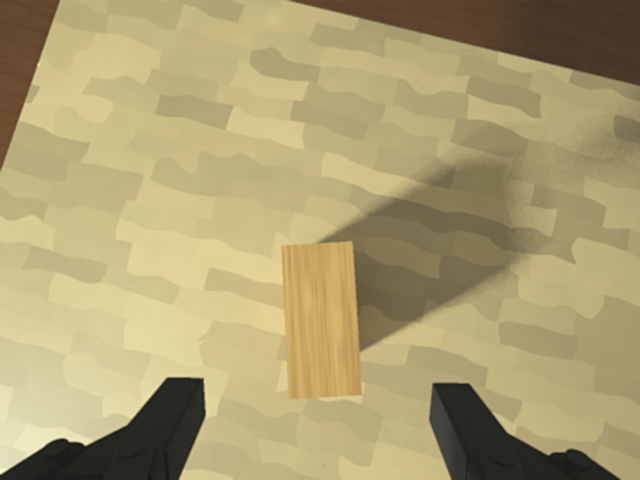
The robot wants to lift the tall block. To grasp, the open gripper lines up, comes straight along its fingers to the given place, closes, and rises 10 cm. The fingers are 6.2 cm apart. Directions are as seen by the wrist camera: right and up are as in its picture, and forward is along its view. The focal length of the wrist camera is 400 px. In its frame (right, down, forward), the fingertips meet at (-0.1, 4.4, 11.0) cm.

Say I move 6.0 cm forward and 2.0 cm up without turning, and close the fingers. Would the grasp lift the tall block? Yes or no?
No

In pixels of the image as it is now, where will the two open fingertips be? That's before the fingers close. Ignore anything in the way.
(245, 295) and (391, 298)

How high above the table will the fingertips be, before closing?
8.7 cm
